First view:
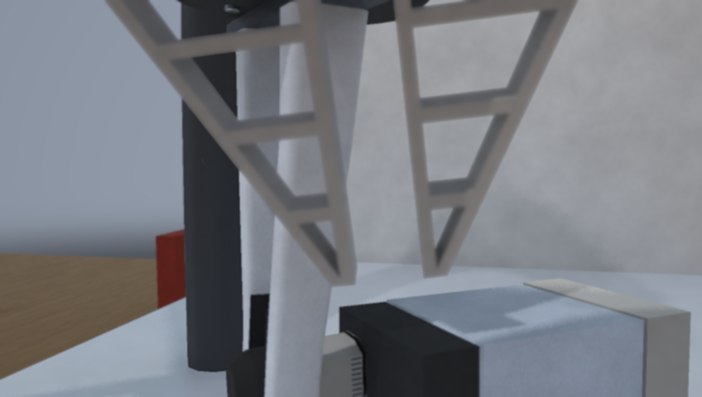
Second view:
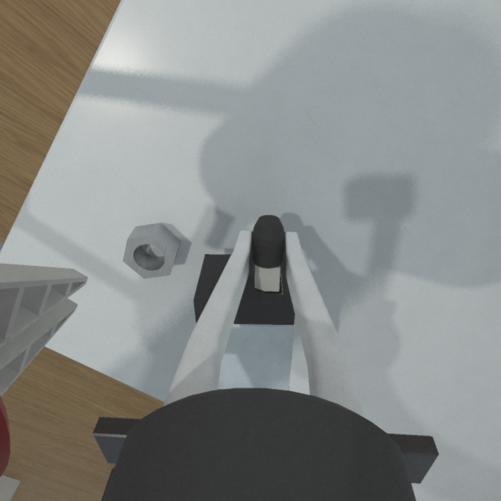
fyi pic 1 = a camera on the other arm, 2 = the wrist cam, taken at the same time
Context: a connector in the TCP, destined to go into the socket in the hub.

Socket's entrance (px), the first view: [356, 367]
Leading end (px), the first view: [354, 367]
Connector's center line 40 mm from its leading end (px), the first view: [236, 391]
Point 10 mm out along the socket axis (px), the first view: [329, 371]
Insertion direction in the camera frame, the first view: [0.92, -0.04, 0.40]
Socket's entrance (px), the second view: [269, 283]
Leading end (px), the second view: [267, 281]
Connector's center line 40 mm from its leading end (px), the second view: [268, 223]
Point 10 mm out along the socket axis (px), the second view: [269, 270]
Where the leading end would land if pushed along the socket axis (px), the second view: [267, 283]
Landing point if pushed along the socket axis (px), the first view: [358, 366]
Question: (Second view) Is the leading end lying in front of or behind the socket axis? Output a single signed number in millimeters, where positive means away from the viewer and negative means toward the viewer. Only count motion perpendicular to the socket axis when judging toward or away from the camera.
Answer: -0.6
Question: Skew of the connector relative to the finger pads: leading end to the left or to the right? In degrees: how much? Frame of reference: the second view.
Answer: 0°
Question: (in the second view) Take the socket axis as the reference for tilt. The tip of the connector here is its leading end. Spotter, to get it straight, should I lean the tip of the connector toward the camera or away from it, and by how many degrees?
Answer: Away from the camera, 2°
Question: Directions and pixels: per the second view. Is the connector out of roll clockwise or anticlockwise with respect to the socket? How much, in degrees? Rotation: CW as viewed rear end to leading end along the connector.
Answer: Clockwise, 2°
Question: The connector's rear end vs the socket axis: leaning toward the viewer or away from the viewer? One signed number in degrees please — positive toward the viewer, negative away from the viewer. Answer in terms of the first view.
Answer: -1
